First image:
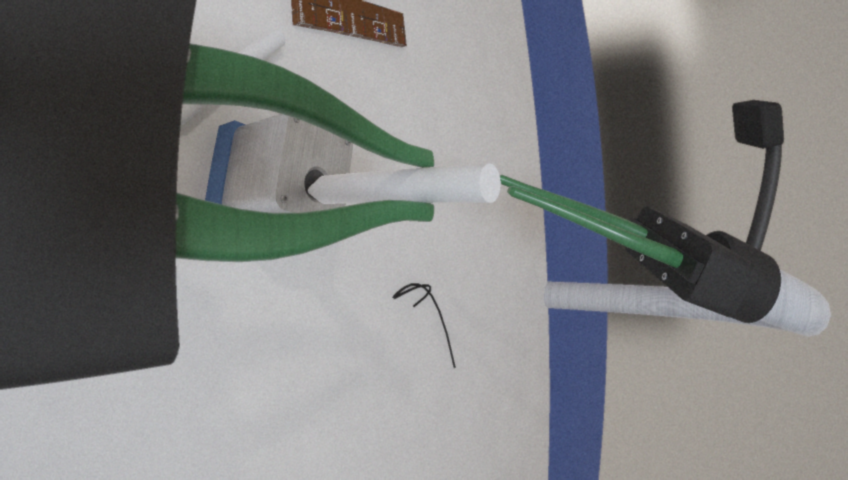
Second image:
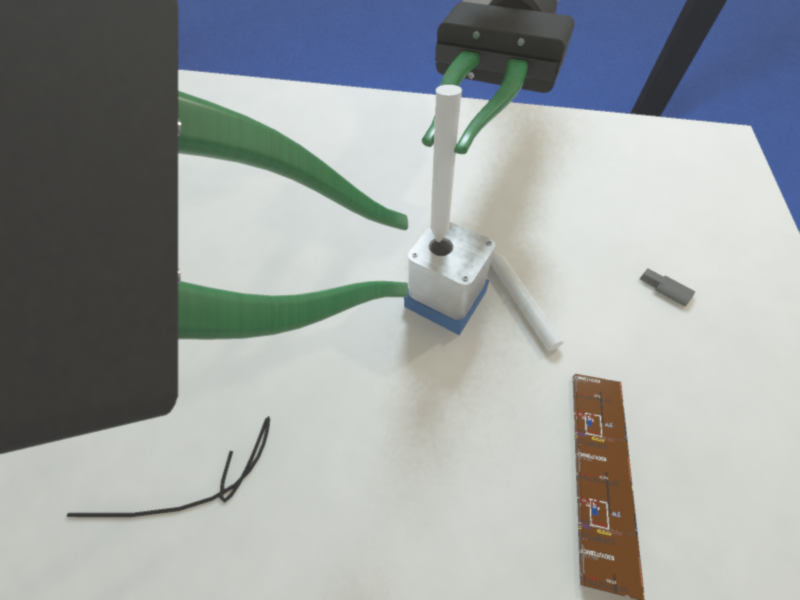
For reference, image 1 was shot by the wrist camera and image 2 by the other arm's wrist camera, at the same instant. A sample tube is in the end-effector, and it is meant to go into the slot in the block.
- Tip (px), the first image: [310, 190]
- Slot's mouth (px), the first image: [317, 184]
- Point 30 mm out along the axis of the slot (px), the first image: [358, 179]
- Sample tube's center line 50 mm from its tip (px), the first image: [375, 187]
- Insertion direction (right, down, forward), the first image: [-0.83, 0.00, 0.56]
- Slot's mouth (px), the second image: [441, 246]
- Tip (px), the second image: [438, 240]
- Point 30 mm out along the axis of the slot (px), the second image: [443, 218]
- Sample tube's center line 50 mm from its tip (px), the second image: [442, 184]
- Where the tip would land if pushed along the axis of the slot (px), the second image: [438, 240]
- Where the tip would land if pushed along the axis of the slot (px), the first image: [310, 190]
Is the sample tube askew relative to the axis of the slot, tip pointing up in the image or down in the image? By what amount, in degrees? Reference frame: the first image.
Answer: Up, 2°
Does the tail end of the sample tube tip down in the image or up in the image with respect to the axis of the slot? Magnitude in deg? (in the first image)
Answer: Down, 2°
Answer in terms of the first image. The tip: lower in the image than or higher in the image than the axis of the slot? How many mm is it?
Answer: Lower, 2.8 mm
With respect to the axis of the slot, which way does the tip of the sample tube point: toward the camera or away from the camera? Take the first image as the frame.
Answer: Away
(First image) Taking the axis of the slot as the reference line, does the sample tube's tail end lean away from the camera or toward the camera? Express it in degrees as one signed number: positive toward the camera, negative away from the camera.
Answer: 7
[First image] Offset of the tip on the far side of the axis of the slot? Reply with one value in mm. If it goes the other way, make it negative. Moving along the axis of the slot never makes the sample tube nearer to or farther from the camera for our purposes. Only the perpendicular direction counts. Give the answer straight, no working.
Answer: -5.7
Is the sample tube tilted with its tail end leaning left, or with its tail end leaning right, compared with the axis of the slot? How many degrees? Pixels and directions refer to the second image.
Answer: Left, 1°
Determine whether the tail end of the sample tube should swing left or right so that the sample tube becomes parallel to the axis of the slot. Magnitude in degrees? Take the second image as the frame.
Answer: Right, 1°
